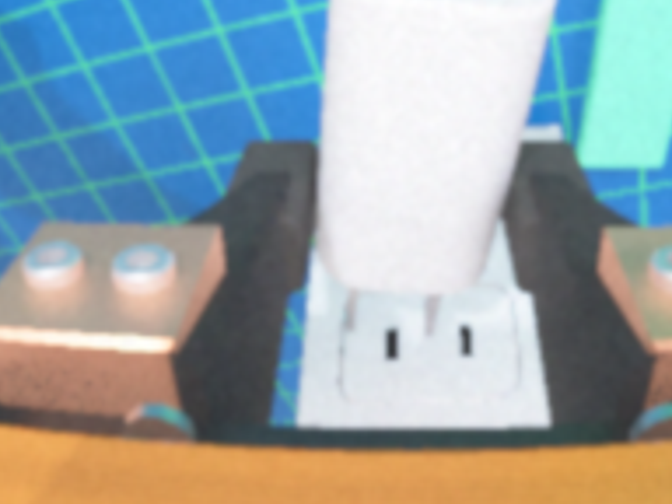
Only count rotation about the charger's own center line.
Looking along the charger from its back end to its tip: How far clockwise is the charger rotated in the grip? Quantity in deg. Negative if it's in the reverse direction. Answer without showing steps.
0
